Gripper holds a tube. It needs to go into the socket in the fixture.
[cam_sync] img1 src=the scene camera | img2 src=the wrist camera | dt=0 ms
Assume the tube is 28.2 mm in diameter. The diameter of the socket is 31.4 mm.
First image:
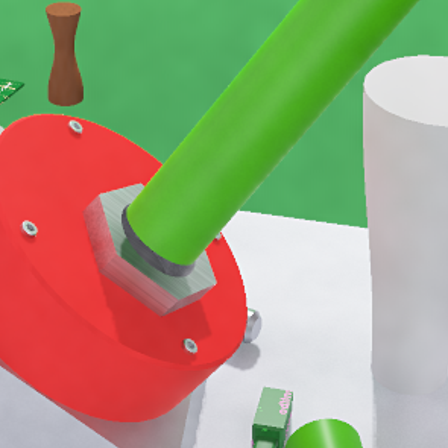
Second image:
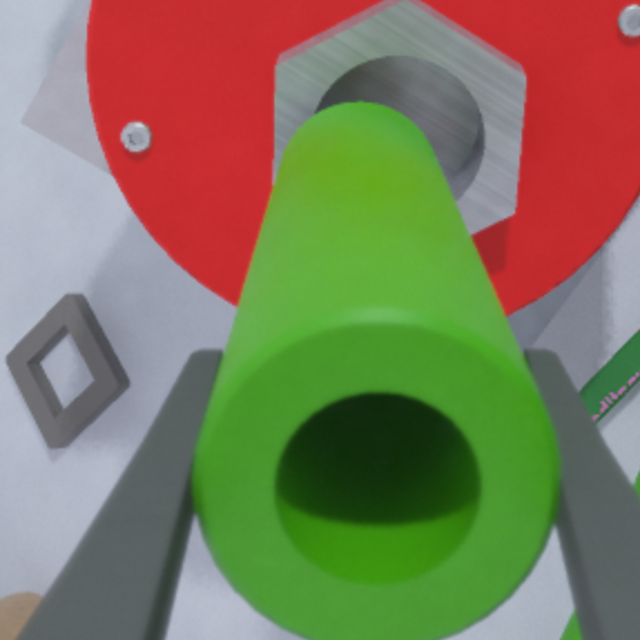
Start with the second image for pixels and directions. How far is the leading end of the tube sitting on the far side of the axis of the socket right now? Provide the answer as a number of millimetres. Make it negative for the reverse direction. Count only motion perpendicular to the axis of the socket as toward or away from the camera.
+5.1

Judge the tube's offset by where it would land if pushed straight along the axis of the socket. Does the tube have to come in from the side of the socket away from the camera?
Yes

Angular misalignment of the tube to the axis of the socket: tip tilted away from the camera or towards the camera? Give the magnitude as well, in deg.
away, 8°

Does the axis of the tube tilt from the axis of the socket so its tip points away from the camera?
yes

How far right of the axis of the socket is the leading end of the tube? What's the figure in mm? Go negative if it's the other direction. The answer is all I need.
-6.9
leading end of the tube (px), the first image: (161, 233)
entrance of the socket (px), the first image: (158, 239)
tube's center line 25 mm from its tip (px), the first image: (207, 179)
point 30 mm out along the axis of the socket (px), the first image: (215, 183)
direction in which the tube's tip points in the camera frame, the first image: [-0.62, 0.73, 0.27]
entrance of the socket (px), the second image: (397, 141)
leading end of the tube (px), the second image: (358, 182)
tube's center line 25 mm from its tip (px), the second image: (360, 212)
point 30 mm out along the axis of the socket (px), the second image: (401, 196)
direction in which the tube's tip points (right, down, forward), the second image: [-0.02, -0.20, 0.98]
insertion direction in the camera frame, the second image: [0.00, -0.33, 0.95]
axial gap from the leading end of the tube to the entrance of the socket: 7.3 mm
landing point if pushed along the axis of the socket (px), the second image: (359, 169)
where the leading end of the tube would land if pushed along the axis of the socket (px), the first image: (147, 247)

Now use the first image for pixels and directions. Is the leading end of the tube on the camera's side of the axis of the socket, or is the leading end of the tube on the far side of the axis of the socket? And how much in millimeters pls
camera's side, 8.6 mm
